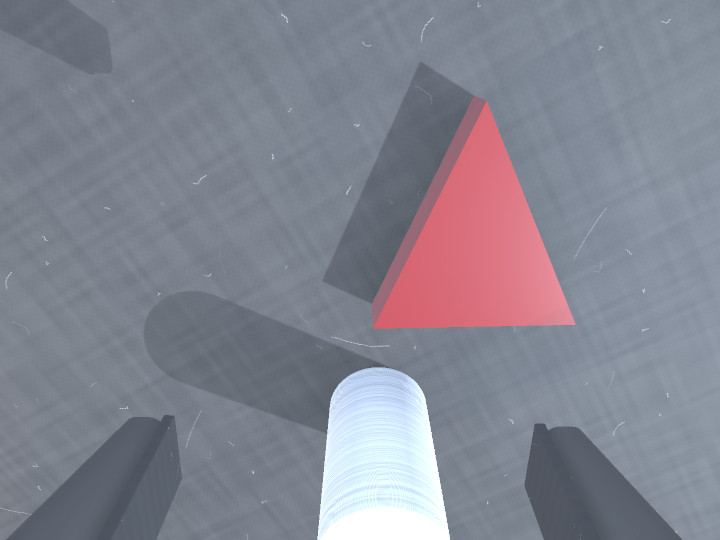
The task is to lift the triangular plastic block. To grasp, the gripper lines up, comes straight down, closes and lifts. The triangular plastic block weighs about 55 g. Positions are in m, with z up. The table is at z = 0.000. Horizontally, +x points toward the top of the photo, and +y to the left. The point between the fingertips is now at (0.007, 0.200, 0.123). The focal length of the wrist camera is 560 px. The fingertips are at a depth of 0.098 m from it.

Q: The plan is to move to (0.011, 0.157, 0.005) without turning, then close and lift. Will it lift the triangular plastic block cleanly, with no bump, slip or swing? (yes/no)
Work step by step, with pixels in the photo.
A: Open fingertips: (394, 223) and (559, 227)
Their height above the table: 0.005 m
Way in: clear.
The fingers overlap it by 0.016 m from their tips.
Width at the pads: 0.047 m
Once gripped, the pads press on it about 25° from head-on.
Weight: about 55 g
Center of mass: (472, 248), 0.007 m horizontally from the middle of where it's gripped
The pads can hold that.
Answer: yes
